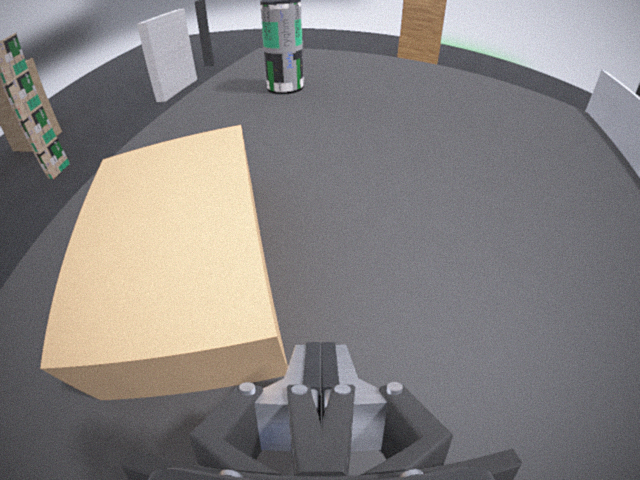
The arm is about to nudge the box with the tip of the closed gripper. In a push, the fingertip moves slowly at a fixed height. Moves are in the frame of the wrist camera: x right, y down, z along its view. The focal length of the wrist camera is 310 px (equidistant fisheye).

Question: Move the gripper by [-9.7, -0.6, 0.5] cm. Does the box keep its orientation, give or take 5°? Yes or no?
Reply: No

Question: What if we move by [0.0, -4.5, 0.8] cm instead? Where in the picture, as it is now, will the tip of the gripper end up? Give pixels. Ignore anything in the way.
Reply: [320, 253]
